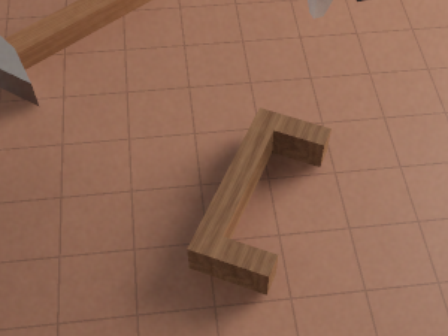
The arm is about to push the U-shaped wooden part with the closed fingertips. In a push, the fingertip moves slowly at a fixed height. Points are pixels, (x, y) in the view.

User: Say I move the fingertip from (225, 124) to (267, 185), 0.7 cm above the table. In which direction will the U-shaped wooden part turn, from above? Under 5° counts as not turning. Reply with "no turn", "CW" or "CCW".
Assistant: CW
